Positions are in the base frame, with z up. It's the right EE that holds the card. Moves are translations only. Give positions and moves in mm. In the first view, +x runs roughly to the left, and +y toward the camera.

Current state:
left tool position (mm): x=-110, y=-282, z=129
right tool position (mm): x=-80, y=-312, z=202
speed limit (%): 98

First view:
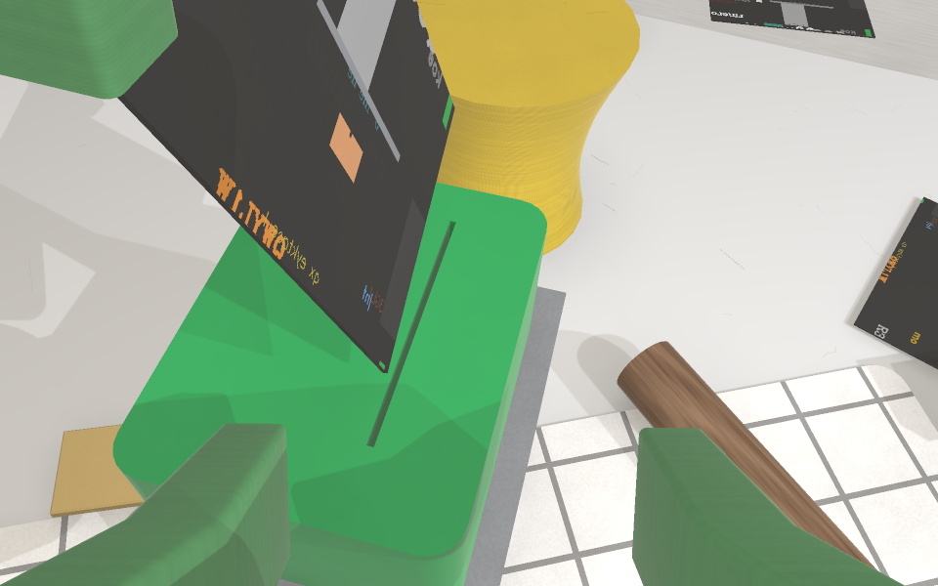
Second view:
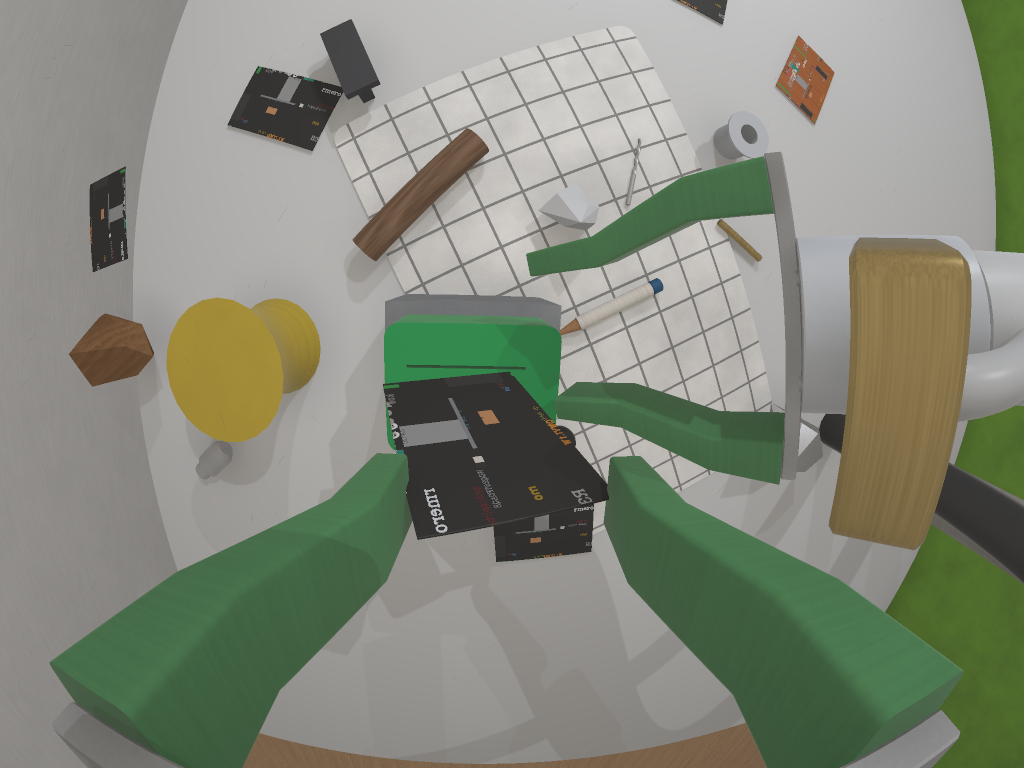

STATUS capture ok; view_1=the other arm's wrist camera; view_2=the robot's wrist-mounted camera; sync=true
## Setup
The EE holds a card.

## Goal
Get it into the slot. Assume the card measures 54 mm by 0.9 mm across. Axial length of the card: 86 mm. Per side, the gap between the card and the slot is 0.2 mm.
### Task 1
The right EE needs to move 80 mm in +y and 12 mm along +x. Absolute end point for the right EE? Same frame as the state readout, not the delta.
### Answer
x=-68, y=-232, z=202
